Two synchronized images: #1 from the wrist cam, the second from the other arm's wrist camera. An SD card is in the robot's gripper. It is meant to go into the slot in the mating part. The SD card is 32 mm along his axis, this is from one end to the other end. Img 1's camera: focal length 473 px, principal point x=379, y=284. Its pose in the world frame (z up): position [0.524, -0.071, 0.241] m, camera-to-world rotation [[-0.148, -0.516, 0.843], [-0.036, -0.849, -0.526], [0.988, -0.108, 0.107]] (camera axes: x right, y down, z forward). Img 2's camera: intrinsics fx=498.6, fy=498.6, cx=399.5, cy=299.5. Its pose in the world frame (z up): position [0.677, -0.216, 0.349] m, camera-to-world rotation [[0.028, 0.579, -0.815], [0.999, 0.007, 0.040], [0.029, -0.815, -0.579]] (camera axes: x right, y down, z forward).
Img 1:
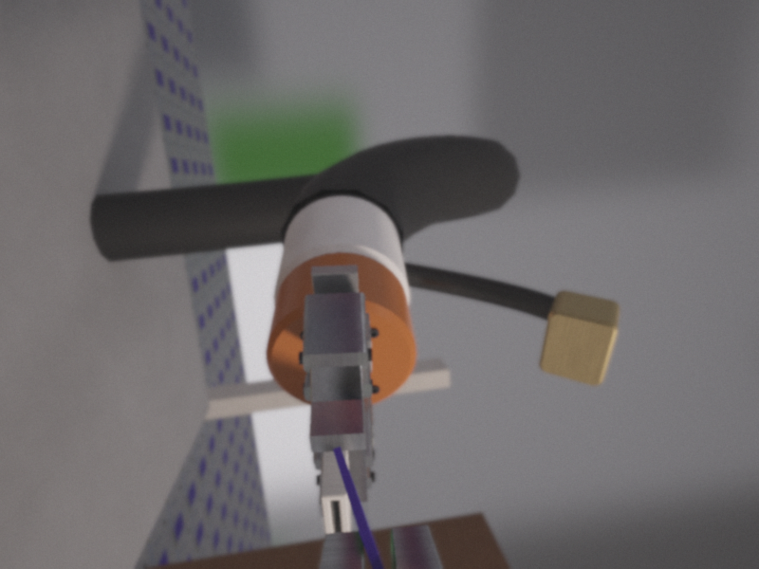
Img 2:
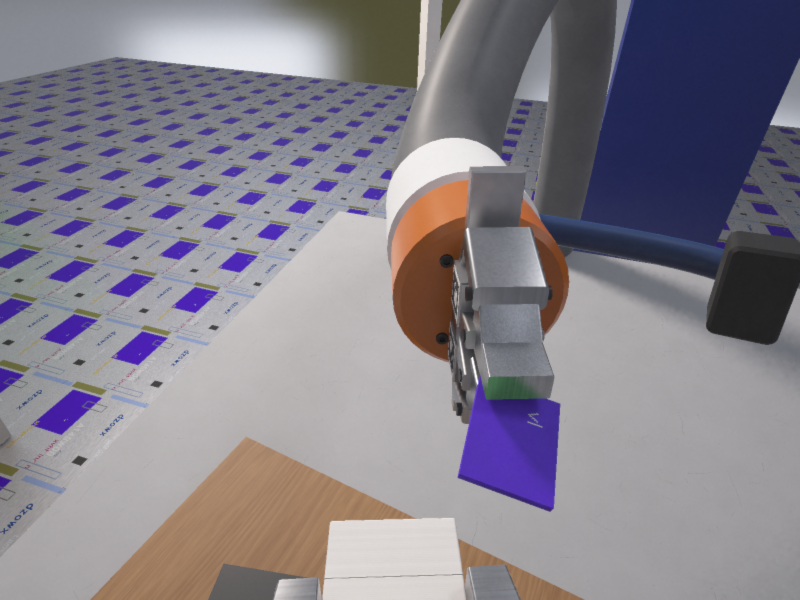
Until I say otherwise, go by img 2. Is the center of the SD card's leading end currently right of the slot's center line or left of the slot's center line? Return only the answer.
Right
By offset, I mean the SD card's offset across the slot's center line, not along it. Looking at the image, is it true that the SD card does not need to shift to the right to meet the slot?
Yes
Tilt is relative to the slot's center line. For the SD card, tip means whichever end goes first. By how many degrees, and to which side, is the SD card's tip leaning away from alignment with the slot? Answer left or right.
19 degrees, left
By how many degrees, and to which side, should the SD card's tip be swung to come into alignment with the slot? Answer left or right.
19 degrees, right
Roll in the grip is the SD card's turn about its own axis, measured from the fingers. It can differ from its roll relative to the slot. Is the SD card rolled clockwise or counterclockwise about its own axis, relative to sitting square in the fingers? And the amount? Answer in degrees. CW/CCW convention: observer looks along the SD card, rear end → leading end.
14 degrees counterclockwise
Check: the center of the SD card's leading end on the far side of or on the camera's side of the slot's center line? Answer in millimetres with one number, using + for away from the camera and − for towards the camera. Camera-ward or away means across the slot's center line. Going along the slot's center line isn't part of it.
-1.4
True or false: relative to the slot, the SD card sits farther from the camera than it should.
False
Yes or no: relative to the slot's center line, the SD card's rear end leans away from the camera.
No
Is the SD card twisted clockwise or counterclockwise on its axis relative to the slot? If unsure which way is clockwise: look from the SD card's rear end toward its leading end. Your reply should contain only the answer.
Counterclockwise
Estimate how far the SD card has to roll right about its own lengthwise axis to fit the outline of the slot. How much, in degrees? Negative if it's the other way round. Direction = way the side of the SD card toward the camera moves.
-13
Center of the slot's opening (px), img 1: x=336, y=525
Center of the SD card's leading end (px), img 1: x=349, y=483
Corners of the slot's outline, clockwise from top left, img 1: x=329, y=501, x=338, y=501, x=343, y=547, x=334, y=547
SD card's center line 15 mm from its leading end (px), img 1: x=362, y=520
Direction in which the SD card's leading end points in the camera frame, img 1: [-0.26, -0.22, 0.94]
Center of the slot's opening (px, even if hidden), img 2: x=392, y=528
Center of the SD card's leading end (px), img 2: x=504, y=493
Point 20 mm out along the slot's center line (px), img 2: x=391, y=462
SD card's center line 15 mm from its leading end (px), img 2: x=512, y=441
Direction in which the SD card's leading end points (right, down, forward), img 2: [-0.28, 0.66, -0.70]
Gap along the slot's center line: 5.0 mm
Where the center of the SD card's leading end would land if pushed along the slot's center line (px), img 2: x=509, y=511
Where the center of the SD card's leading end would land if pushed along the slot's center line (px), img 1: x=349, y=467
